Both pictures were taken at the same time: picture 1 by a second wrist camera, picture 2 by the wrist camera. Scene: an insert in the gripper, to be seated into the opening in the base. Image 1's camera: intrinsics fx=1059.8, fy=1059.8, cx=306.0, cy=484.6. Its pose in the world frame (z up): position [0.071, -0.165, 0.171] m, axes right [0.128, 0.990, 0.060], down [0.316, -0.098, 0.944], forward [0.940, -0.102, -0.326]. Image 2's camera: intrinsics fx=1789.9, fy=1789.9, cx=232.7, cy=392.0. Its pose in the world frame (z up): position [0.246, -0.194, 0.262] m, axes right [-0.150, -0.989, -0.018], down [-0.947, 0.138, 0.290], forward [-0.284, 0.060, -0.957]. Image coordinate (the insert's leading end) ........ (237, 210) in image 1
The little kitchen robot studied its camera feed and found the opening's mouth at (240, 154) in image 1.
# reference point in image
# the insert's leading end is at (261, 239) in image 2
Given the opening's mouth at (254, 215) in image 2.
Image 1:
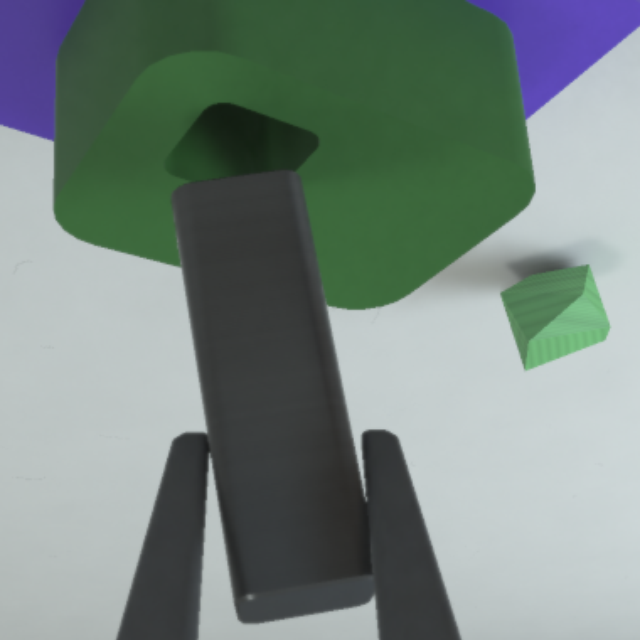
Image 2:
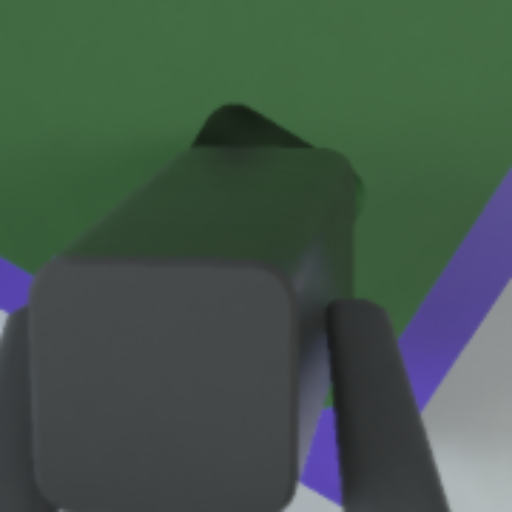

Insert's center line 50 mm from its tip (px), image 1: (293, 523)
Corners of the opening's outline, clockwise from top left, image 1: (214, 96), (328, 137), (263, 203), (156, 170)
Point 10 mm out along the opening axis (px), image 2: (253, 234)
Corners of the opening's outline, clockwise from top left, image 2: (223, 91), (378, 185), (283, 334), (131, 244)
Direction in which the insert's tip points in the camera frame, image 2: [0.13, -0.26, 0.96]
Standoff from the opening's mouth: 10.5 mm
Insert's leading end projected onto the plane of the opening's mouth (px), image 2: (261, 219)
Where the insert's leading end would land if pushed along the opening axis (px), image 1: (235, 152)
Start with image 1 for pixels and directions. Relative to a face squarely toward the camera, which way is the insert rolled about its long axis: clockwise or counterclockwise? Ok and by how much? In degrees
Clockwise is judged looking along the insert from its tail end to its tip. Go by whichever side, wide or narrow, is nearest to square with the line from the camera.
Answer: Clockwise, 3°
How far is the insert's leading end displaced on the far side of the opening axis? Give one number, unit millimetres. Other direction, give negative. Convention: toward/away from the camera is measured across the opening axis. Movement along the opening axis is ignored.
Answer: -0.5
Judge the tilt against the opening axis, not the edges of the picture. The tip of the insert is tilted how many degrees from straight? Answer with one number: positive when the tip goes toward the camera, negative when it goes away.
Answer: +2°
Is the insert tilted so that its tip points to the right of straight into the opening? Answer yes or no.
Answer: no
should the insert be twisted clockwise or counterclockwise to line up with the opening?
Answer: clockwise
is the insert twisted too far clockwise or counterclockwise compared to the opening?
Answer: counterclockwise
